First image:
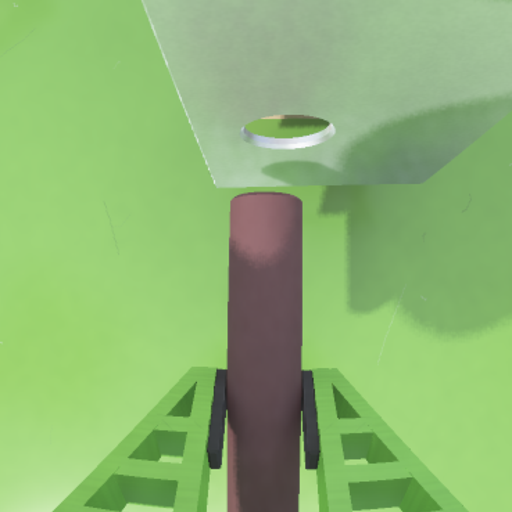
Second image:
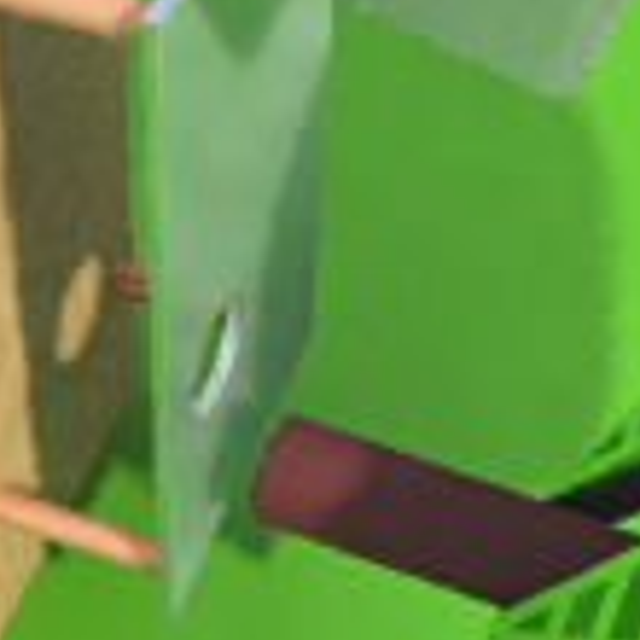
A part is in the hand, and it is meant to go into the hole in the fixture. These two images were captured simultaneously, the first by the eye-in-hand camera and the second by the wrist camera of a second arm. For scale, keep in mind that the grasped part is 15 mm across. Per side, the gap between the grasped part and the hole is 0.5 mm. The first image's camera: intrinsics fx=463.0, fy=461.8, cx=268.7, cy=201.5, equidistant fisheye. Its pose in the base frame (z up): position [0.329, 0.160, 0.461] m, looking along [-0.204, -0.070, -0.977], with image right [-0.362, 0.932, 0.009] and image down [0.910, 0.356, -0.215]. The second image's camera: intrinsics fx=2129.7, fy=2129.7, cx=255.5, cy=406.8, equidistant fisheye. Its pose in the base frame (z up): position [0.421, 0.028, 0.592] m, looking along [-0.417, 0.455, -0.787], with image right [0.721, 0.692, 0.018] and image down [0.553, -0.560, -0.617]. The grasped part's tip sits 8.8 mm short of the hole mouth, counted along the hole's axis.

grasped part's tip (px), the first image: (266, 199)
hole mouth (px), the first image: (287, 133)
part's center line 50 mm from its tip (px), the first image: (263, 440)
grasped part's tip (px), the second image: (270, 465)
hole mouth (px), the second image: (220, 351)
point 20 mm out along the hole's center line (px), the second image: (368, 397)
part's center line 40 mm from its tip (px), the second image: (557, 567)
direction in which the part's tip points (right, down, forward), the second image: [-0.92, -0.32, 0.23]
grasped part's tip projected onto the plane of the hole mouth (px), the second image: (208, 445)
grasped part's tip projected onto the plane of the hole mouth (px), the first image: (265, 159)

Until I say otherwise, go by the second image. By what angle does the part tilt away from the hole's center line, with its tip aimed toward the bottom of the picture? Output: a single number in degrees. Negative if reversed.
-1.7

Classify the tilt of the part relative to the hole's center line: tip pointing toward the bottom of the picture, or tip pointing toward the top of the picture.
up

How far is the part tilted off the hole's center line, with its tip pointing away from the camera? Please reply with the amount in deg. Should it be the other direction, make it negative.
1.3

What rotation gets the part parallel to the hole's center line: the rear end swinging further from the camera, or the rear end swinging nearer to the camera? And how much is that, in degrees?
further, 1.3 degrees

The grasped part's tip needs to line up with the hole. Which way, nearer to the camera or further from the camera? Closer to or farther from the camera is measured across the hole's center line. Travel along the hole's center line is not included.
nearer

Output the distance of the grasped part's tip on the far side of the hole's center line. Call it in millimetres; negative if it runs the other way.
10
